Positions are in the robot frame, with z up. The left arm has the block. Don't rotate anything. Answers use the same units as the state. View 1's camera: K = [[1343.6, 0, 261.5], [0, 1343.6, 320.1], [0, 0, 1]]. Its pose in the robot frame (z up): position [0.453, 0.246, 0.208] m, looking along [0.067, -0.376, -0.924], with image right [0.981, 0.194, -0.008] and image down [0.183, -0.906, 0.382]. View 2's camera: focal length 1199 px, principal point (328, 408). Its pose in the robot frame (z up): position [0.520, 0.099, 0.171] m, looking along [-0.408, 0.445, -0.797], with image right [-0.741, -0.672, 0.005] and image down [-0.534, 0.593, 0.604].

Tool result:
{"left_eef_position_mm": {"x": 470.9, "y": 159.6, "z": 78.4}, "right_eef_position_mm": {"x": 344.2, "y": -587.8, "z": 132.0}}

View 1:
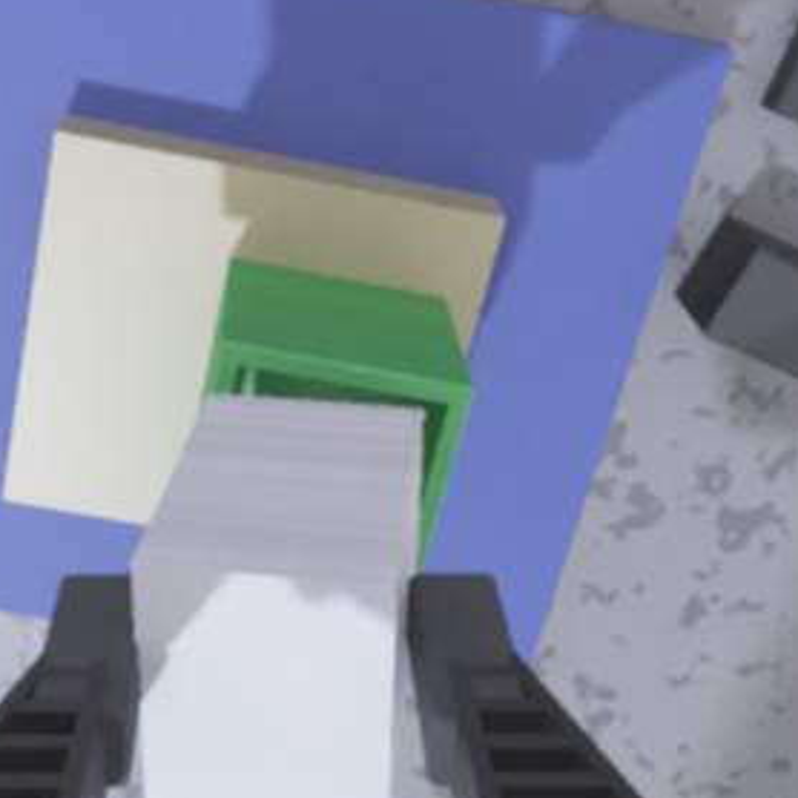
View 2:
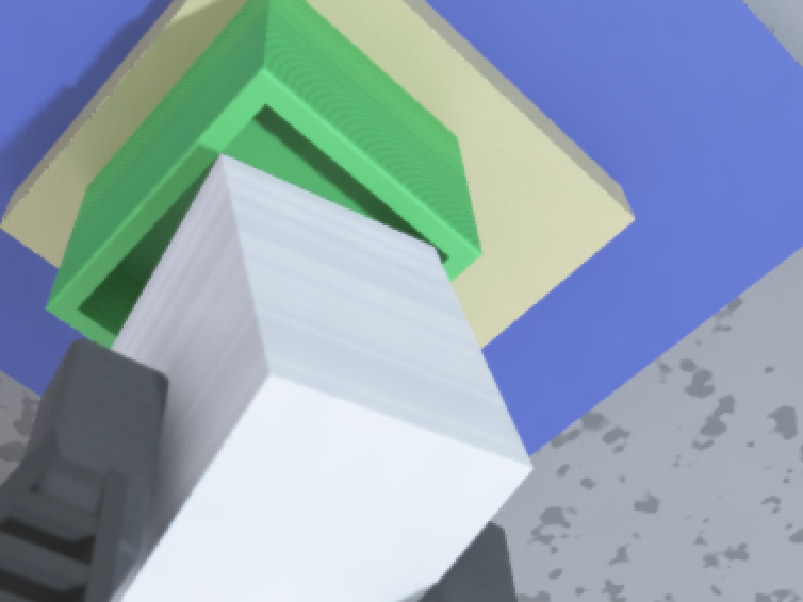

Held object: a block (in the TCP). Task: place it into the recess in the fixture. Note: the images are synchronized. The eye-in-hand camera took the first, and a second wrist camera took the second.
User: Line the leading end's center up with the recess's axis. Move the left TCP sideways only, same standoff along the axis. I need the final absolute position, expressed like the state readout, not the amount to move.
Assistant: {"x": 471.6, "y": 158.6, "z": 78.4}
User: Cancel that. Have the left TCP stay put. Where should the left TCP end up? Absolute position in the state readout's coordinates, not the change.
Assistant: {"x": 470.9, "y": 159.6, "z": 78.4}
